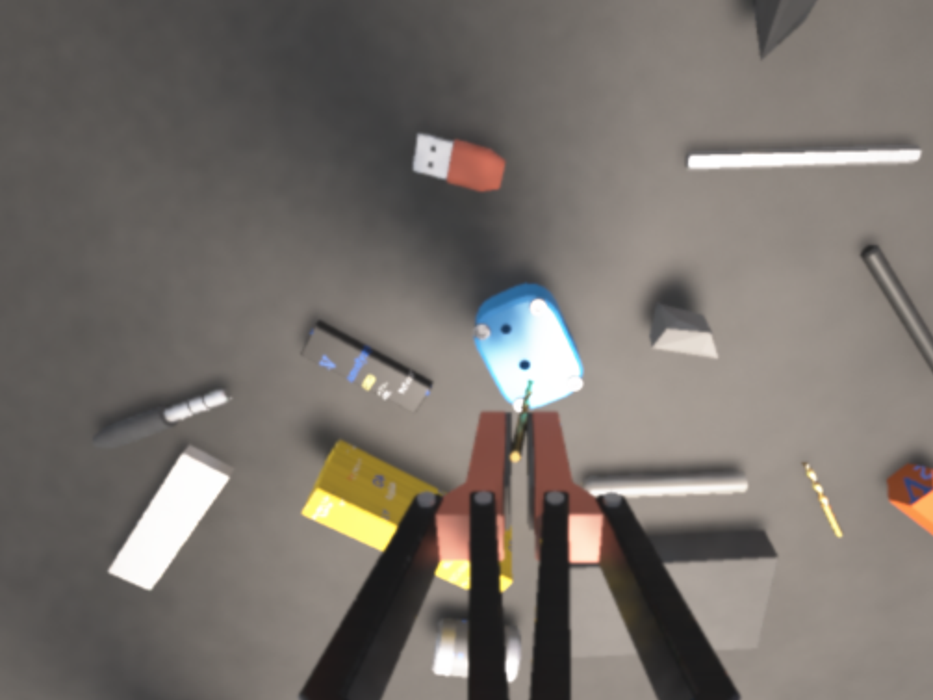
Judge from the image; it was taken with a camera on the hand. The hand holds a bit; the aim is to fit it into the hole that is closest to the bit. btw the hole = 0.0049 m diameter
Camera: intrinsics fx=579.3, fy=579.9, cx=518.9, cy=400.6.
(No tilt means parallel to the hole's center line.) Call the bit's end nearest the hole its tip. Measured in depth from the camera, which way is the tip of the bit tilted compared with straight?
Away from the camera

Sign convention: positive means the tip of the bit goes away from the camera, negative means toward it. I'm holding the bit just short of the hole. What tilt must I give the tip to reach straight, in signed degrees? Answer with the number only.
-3

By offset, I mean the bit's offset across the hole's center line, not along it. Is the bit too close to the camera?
No.

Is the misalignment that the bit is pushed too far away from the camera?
Yes

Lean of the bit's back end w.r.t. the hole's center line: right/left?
left

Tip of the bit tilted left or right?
Right

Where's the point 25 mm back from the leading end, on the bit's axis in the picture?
[524, 412]

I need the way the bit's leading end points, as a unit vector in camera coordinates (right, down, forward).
[0.11, -0.47, 0.88]

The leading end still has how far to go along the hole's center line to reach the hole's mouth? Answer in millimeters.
7 mm

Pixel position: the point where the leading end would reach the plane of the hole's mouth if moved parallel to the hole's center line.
[530, 372]

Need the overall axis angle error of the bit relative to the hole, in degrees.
8
